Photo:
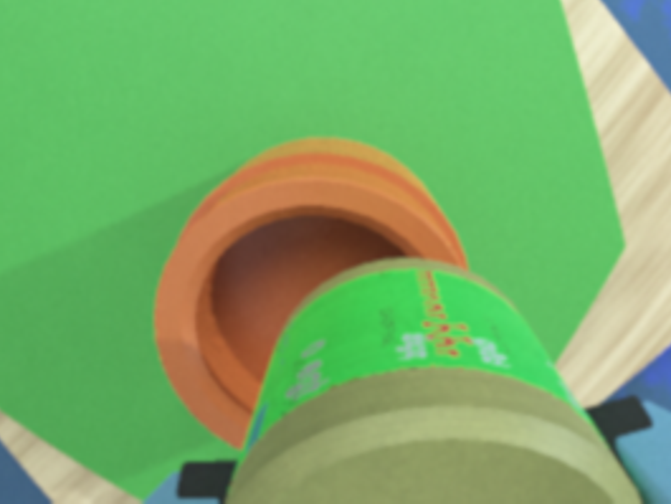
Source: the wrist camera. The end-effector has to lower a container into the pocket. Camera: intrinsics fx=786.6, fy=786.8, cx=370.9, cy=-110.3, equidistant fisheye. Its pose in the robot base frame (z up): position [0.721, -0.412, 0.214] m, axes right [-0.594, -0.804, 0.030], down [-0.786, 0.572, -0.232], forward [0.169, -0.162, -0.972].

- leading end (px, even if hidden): (404, 375)
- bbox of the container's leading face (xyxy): [286, 268, 520, 471]
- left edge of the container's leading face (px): (286, 377)
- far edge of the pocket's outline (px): (319, 438)
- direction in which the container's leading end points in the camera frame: [-0.01, 0.22, 0.98]
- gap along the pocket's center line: 15.3 mm
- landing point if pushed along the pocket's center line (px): (397, 342)
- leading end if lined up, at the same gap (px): (310, 365)
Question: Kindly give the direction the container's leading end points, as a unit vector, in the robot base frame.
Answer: [0.00, -0.03, -1.00]
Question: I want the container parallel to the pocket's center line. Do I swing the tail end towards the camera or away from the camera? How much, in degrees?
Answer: towards, 1 degree
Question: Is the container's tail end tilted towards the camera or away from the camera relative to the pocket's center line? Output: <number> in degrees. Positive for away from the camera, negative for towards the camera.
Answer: +1
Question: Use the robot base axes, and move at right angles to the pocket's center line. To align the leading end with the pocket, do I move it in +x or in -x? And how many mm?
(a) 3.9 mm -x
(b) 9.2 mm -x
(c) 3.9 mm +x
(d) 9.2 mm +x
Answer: d
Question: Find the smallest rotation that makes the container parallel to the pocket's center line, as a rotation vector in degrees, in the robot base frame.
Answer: [1, 0, 0]
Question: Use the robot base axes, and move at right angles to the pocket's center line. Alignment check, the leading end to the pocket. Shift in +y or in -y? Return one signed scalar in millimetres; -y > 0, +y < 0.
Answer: -9.8
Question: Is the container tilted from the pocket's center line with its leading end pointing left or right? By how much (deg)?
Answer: right, 1 degree
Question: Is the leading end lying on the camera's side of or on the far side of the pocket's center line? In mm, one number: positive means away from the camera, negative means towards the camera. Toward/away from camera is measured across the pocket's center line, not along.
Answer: +2.0
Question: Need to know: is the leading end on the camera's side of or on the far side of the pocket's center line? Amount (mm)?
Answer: far side, 2.0 mm
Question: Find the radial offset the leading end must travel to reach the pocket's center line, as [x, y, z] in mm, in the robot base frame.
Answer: [9.2, 9.8, 0.0]
